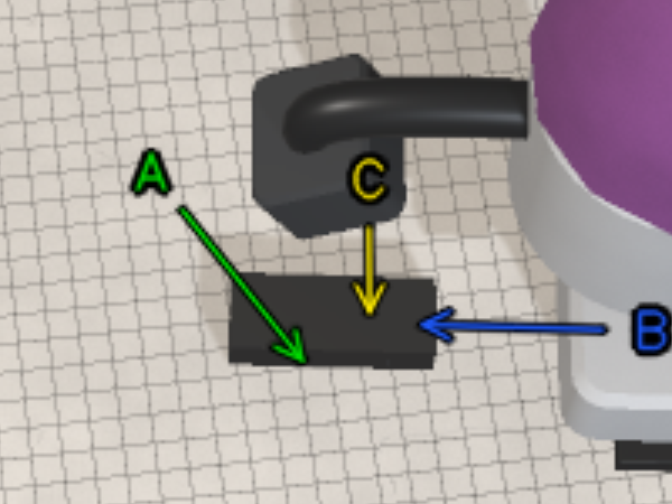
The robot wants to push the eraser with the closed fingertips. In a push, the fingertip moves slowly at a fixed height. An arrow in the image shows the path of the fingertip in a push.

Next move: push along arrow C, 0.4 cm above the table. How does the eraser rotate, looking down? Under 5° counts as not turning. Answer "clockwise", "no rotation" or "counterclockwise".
clockwise
